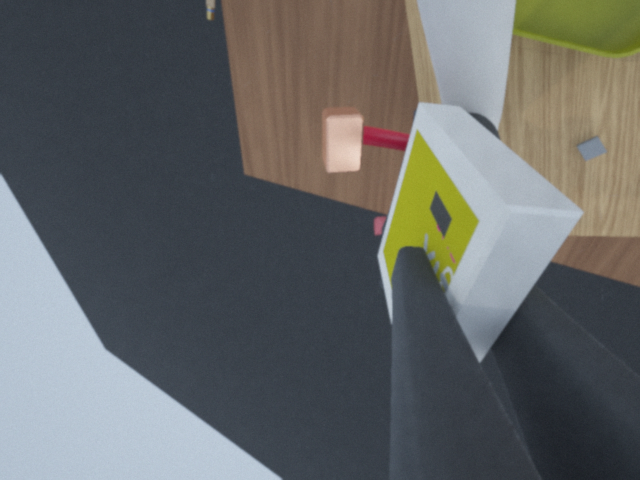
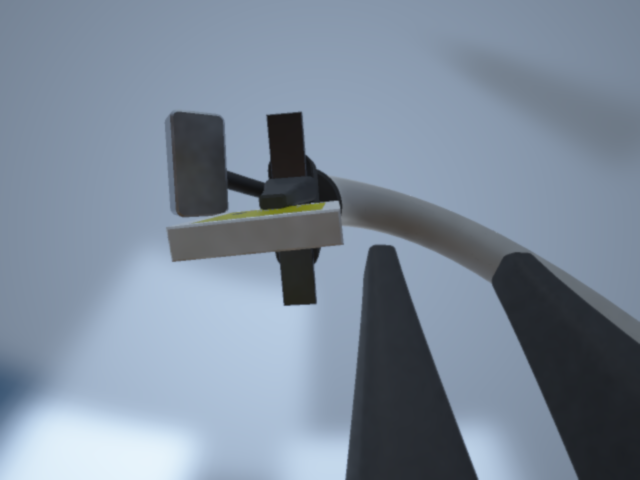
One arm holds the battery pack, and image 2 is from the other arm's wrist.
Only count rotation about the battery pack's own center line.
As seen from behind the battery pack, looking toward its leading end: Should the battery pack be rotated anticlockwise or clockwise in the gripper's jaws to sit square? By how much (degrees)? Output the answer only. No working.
anticlockwise, 2°

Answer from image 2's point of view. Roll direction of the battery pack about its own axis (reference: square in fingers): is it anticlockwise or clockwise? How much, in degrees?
anticlockwise, 2°

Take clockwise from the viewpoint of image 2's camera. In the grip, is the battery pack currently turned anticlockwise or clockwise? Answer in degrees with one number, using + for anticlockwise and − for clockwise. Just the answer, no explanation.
2

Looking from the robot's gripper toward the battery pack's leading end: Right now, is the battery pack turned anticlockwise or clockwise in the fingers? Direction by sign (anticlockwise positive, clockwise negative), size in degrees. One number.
-2
